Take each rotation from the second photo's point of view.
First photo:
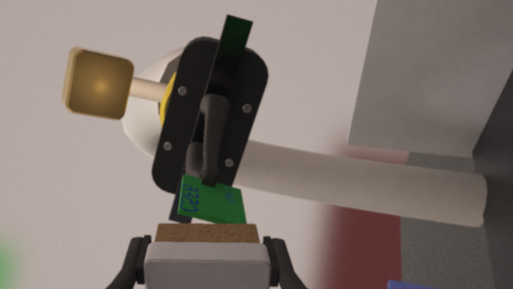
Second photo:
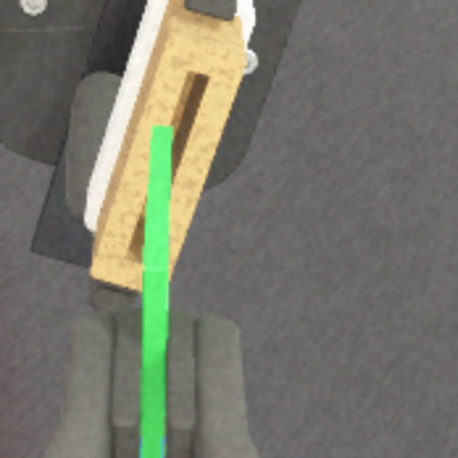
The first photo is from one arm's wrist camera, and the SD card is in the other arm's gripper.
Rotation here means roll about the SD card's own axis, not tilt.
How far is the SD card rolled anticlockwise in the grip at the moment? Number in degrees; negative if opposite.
0
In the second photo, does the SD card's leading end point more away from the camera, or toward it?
away
